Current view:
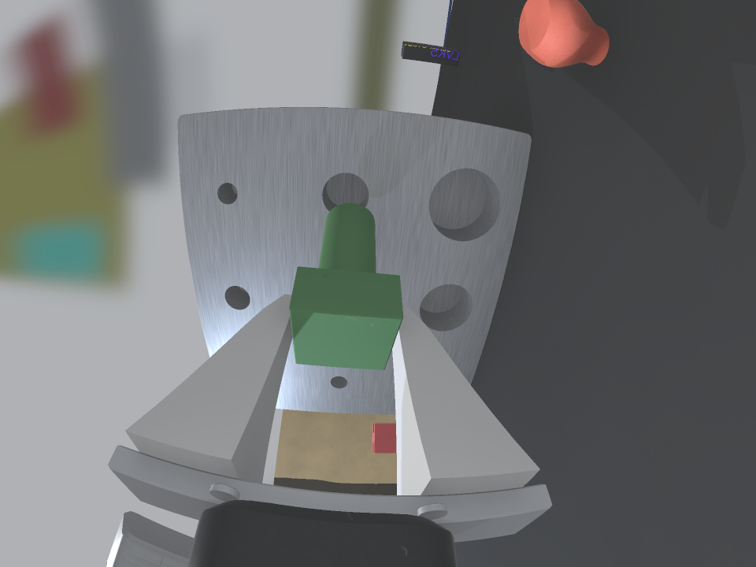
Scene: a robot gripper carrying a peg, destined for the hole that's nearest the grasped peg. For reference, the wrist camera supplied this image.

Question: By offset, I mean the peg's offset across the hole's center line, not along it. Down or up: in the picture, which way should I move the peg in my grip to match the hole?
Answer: up

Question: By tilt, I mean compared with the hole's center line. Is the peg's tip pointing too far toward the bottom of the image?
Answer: No

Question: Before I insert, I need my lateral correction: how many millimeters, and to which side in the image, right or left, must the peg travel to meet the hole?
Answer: 2.6 mm, left

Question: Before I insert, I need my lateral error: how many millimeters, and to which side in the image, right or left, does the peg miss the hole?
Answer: 2.6 mm, right
